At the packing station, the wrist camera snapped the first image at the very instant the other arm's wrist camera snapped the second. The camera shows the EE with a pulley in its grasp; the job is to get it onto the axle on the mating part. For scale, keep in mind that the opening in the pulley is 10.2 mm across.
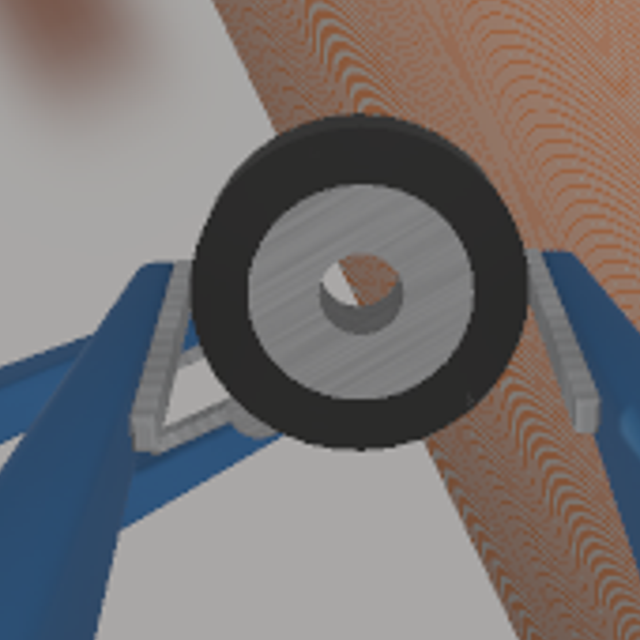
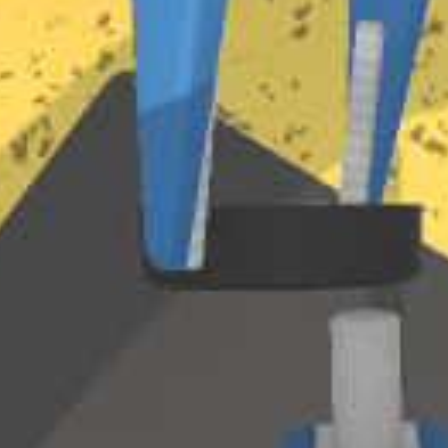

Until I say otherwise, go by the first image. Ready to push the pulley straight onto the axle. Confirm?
Not yet. Swing the pulley's back end 2.1° further from the camera, pivoting on its leading end. Move the pulley 10.2 mm to the left and 22.7 mm further from the camera. Then push it straight on.
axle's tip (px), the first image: (258, 410)
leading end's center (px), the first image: (359, 268)
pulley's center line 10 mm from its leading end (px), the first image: (361, 292)
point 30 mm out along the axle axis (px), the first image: (230, 531)
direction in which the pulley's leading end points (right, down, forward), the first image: [-0.07, -0.23, 0.97]
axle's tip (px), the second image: (365, 314)
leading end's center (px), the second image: (284, 279)
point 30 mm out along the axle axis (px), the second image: (361, 67)
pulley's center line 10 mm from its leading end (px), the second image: (281, 210)
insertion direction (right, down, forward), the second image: [0.00, 0.98, 0.20]
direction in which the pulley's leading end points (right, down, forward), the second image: [0.01, 0.99, 0.15]
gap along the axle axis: 1.9 mm
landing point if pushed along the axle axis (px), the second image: (284, 292)
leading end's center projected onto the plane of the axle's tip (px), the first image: (359, 264)
